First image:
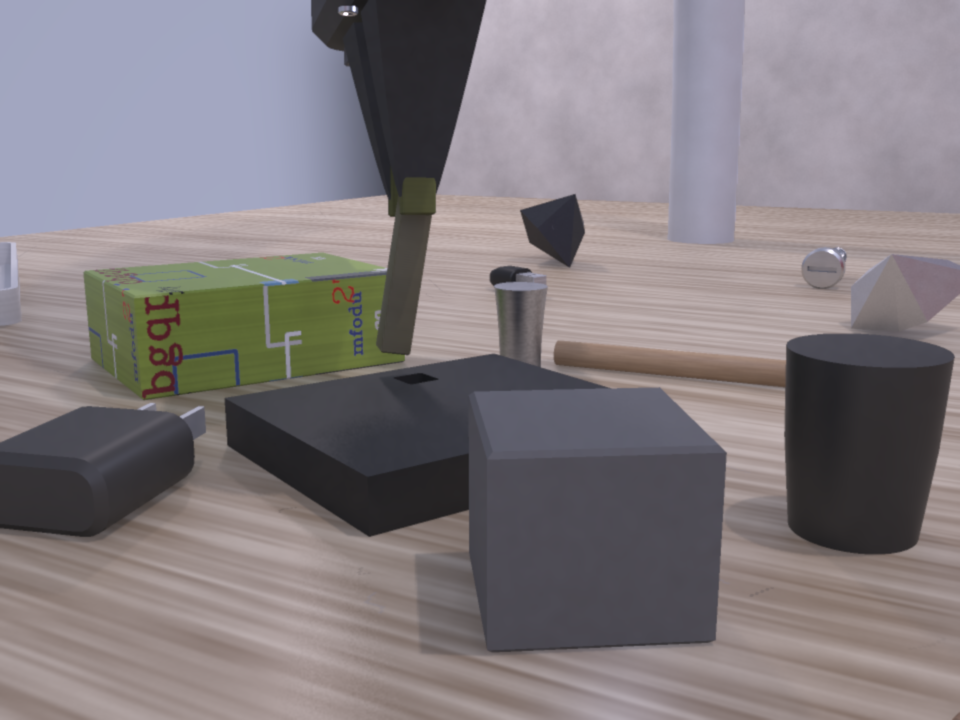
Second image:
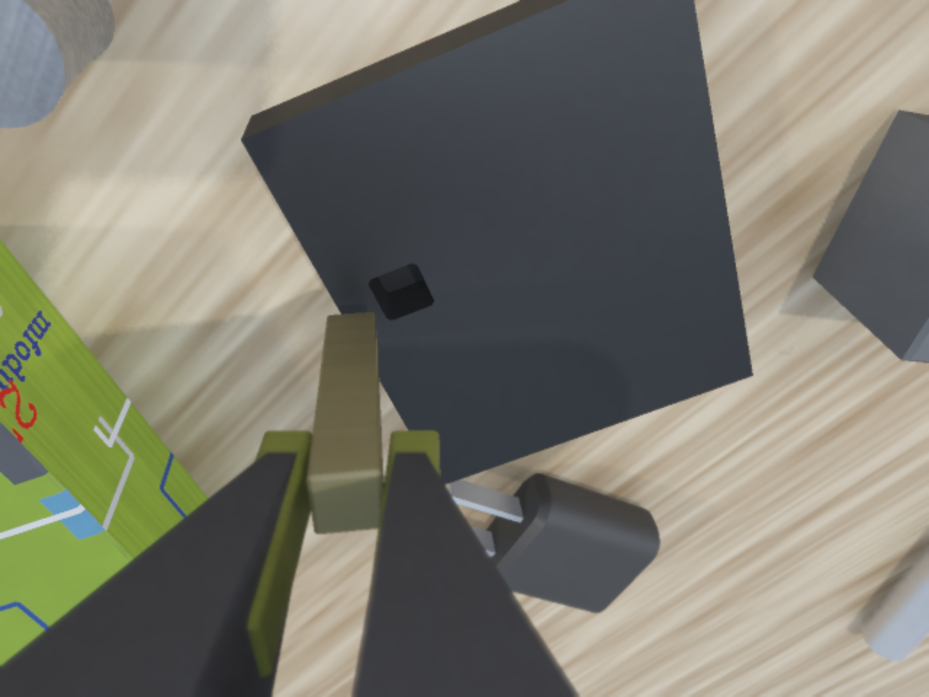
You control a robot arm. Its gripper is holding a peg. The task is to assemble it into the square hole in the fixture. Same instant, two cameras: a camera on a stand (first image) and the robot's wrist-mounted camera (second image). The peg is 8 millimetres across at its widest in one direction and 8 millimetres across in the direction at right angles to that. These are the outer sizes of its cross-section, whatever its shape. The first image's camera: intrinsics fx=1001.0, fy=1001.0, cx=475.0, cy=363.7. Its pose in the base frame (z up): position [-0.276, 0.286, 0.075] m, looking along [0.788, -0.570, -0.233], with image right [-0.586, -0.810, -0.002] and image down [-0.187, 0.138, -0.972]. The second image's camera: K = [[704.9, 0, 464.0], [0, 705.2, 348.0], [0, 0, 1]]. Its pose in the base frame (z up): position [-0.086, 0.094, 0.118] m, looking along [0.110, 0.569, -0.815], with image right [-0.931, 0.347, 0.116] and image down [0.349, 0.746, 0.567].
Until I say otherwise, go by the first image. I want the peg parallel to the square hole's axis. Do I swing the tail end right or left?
left
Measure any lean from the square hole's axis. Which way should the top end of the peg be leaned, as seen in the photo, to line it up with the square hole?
Left
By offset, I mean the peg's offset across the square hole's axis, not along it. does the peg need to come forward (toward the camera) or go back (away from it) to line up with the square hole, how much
forward, 8 mm
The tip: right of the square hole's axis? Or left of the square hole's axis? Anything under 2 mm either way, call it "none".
left
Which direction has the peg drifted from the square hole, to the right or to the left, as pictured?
It has drifted to the left.
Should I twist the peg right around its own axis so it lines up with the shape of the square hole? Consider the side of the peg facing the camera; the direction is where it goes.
yes
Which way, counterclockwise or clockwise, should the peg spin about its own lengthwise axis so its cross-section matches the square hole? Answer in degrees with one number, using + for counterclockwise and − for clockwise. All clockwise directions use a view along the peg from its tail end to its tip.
21
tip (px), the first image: [392, 351]
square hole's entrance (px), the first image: [416, 378]
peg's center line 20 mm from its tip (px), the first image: [404, 276]
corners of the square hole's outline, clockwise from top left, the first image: [391, 377], [421, 372], [440, 379], [410, 384]
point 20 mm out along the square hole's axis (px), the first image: [414, 301]
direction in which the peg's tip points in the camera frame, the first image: [-0.17, 0.97, 0.20]
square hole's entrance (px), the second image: [401, 292]
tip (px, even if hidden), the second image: [352, 334]
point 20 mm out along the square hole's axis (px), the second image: [407, 359]
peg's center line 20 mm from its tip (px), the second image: [350, 390]
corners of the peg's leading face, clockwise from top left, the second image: [329, 316], [372, 313], [375, 351], [333, 354]
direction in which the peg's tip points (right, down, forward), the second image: [-0.13, -0.42, 0.90]
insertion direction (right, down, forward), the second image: [-0.12, -0.57, 0.82]
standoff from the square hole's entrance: 6 mm
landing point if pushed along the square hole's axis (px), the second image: [353, 316]
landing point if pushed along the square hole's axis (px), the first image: [393, 371]
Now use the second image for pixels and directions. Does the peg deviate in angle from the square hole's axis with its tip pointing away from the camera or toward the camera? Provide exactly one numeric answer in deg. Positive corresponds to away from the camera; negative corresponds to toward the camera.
10
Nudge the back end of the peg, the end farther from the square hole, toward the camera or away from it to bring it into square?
Away from it
